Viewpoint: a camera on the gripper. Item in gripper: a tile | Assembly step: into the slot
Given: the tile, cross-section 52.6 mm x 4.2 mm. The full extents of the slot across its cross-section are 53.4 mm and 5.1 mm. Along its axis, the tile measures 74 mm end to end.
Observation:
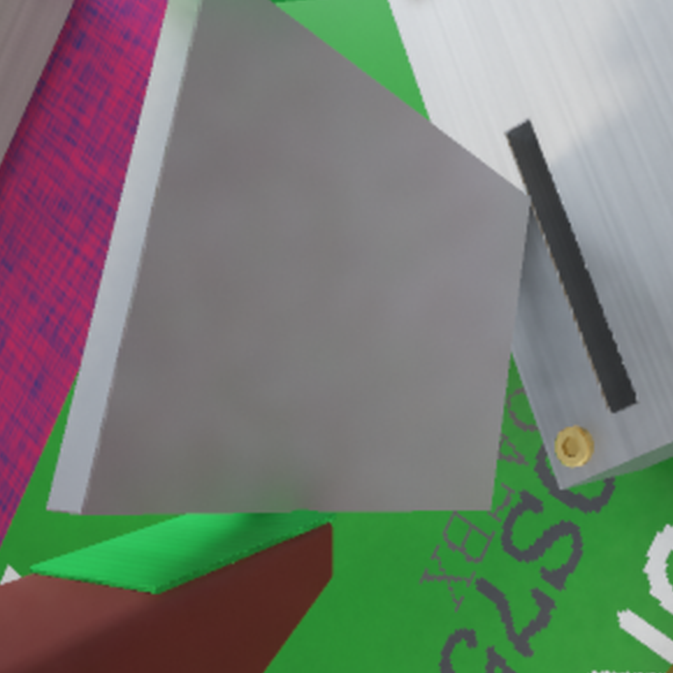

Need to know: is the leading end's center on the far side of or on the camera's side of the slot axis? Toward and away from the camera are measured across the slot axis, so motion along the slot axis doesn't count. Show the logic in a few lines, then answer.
Leading end at (500, 347), slot at (568, 260)
Gap along the axis ≈ 3.8 mm
Pushed straight in, it lands at (512, 347)
Its miss has a component of 41.1 px away from the camera
Scale that way ≈ 5.14 px/mm
Offset = 41.1 / 5.14 = 8.0 mm
Final answer: Far side
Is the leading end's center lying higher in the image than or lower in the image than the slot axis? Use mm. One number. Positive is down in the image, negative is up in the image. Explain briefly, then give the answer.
Leading end at (500, 347), slot at (568, 260)
Gap along the axis ≈ 3.8 mm
Pushed straight in, it lands at (512, 347)
Its miss has a component of 94.7 px down in the image
Scale that way ≈ 5.87 px/mm
Offset = 94.7 / 5.87 = 16.1 mm
Final answer: 16.1
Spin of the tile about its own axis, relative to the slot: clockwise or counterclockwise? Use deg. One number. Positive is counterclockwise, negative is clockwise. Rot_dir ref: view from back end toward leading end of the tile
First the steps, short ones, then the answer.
Across its leading end, its midline runs from (479, 508) to (520, 198)
Matched to the slot, that would run from (546, 498) to (460, 212)
So it's rolled about 26° clockwise
Final answer: -26
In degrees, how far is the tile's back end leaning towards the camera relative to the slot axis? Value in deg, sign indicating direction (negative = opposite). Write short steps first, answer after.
Leading end at (500, 347)
50 mm back along its center line: (305, 276)
If it were straight, that would be at (272, 334)
The difference has a component of 18.4 px towards the camera
At about 6.65 px/mm, that's 18.4 / 6.65 = 2.8 mm
Its back end leans asin(2.8 / 50) = 3° that way, so its leading end points away from the camera
Final answer: 3
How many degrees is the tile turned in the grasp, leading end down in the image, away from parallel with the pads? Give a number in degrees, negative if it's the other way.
15
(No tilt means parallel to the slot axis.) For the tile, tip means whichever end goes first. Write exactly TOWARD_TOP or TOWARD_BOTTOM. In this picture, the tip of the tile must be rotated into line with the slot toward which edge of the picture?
TOWARD_TOP
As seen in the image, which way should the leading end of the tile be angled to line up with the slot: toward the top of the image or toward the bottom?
top
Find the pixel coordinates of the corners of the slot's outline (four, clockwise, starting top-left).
(505, 132), (528, 118), (637, 402), (610, 414)
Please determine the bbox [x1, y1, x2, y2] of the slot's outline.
[505, 118, 637, 414]
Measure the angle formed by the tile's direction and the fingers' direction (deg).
15
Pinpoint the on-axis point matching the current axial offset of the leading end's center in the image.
(557, 257)
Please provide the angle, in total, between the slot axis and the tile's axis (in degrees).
9
